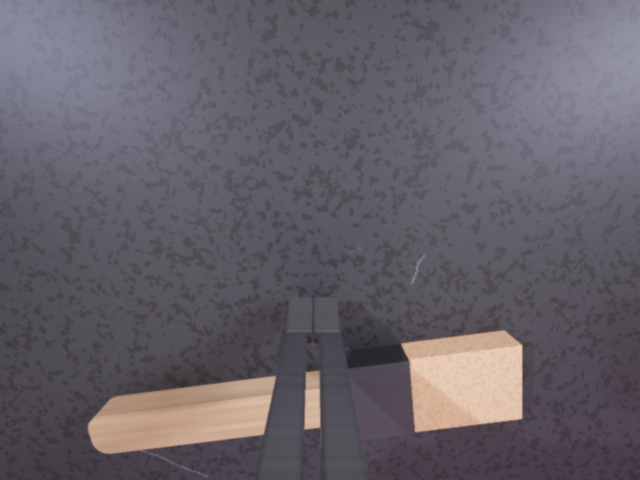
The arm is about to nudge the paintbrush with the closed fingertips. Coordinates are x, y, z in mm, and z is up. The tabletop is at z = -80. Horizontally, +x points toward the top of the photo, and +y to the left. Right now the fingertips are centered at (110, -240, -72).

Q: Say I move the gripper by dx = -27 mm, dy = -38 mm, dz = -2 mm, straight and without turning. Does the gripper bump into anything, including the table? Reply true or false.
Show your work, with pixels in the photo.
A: Path of the gripper's tip: (313, 303) to (403, 362)
Height above the table: 8 mm to 6 mm
After 29 mm, a finger hits the paintbrush at (393, 363).
Answer: true
